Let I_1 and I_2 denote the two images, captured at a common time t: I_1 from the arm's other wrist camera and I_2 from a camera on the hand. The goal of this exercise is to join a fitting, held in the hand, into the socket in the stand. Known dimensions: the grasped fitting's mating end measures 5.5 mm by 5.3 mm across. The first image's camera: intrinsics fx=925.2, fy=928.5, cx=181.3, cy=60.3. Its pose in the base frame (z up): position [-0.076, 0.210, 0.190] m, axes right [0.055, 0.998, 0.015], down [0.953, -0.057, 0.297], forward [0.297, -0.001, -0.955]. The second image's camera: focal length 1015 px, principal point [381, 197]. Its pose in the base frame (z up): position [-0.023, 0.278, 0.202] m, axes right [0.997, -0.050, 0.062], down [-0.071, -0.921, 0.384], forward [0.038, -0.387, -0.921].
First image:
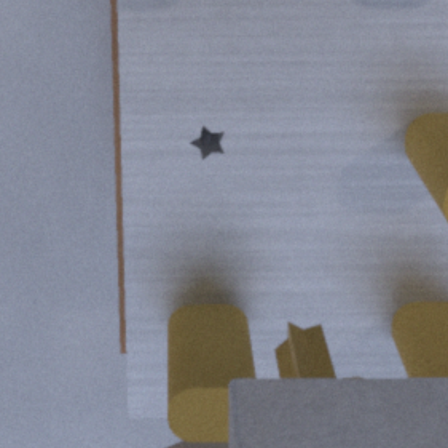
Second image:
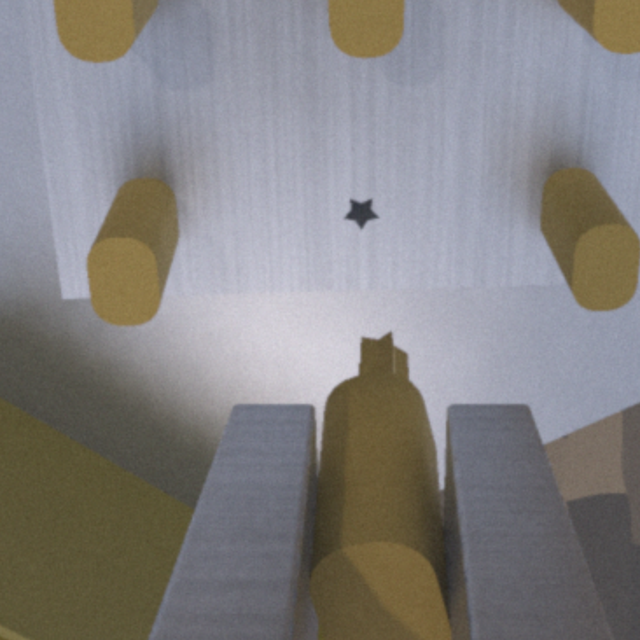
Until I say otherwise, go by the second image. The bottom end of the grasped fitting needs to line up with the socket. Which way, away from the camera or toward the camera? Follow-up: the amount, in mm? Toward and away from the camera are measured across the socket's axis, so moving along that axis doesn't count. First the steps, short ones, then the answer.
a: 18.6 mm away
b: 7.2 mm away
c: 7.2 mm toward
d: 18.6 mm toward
The second image: tip at [381, 350], socket at [361, 212]
The first image: tip at [301, 342], socket at [208, 142]
Let g be the gap along the axis, d the offset away from the second image's camera, and s the offset to the right in the second image
s ≈ 0.5 mm
In the second image it looks 15.1 mm out along the axis: 0.4 g + 0.92 d = 15.1
In the first image it looks 7.2 mm across the axis (right is positive): -1.0 d - 0.01 s = 7.2
Solving: g = 54.3 mm, d = -7.2 mm
Answer: b

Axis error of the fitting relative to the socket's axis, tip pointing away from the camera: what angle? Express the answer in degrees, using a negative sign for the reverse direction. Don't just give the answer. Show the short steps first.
If it were straight, the fitting would be seen about 31° from end-on
It's seen about 32° from end-on
Its tail end leans 32 - 31 = 1° away from the camera, so its tip points toward the camera
Answer: -1

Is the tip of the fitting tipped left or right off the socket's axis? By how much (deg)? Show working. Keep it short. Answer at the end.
Tip at [381, 350]
30 mm back along its center line: [381, 548]
If it were straight, that would be at [404, 544]
The difference has a component of 23.4 px left
At about 12.3 px/mm, that's 23.4 / 12.3 = 1.9 mm
Its tail end leans asin(1.9 / 30) = 4° that way, so its tip points right
Answer: Right, 4°

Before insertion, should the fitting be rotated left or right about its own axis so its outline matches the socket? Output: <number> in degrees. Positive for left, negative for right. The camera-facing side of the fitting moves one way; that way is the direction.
-13
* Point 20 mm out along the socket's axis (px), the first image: [215, 198]
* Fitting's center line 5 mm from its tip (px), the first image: [308, 369]
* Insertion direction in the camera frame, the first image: [-0.02, -0.30, 0.95]
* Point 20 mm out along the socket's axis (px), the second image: [367, 268]
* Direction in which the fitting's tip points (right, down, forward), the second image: [0.00, -0.40, 0.92]
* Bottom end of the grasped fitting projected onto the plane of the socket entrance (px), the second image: [359, 170]
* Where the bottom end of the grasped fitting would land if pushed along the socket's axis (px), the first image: [254, 141]
